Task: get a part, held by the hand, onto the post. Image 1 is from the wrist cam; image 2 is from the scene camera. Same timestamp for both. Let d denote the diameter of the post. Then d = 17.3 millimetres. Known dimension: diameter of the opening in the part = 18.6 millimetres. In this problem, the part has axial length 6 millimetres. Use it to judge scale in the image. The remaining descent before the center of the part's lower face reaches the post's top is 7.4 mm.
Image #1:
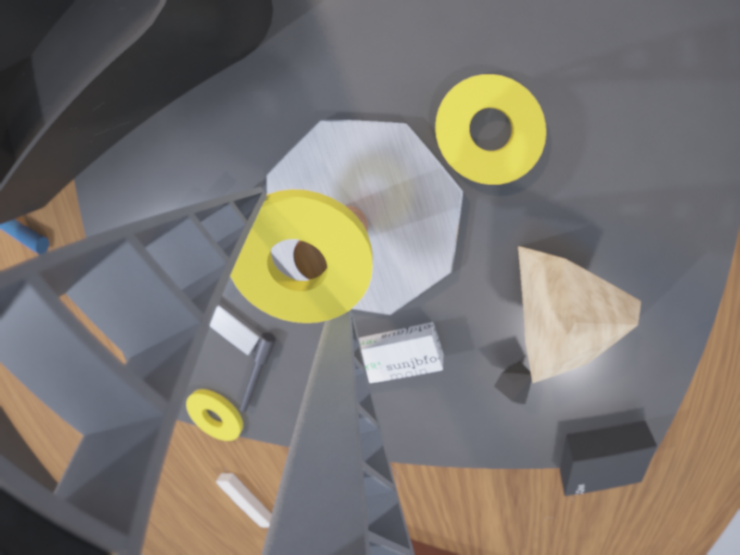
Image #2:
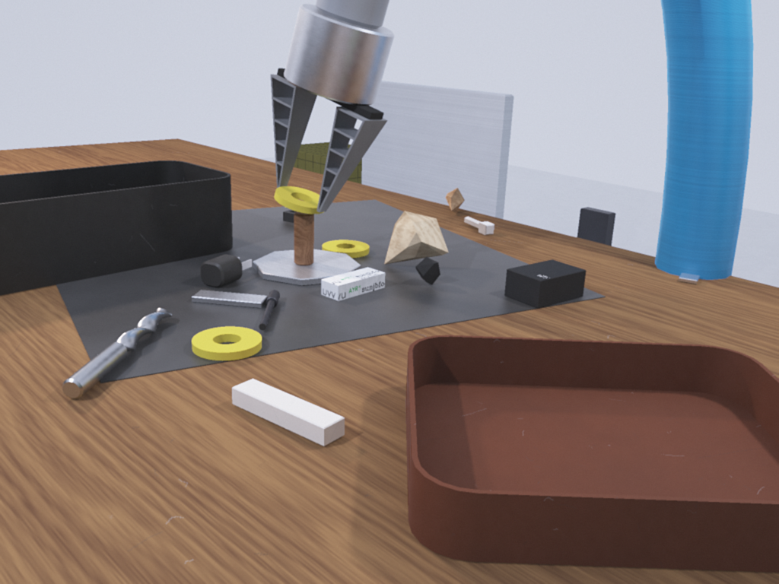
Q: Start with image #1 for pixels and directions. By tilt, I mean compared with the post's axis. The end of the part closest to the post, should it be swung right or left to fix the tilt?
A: It should be swung right.
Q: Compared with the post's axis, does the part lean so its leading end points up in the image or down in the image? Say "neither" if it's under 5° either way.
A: up
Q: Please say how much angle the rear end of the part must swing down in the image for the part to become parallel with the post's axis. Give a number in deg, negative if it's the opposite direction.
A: -12
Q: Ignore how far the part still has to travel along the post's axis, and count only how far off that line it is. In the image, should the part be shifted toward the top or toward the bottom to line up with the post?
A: Toward the bottom
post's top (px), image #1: (315, 260)
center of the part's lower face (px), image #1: (300, 256)
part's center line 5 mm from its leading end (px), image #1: (297, 264)
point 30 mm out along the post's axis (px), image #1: (277, 300)
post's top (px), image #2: (304, 212)
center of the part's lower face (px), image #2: (300, 203)
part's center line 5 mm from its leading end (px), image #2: (301, 197)
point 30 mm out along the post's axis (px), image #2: (304, 177)
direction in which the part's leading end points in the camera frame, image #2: [-0.29, 0.87, 0.41]
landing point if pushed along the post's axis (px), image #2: (300, 211)
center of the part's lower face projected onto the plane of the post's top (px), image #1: (308, 248)
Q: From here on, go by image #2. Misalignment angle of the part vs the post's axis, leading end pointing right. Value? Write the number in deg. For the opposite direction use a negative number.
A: -14
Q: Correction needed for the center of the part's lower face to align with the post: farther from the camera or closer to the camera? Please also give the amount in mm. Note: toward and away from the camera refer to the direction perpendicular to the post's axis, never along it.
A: 3 mm closer
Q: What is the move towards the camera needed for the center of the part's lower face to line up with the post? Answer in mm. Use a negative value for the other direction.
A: 3
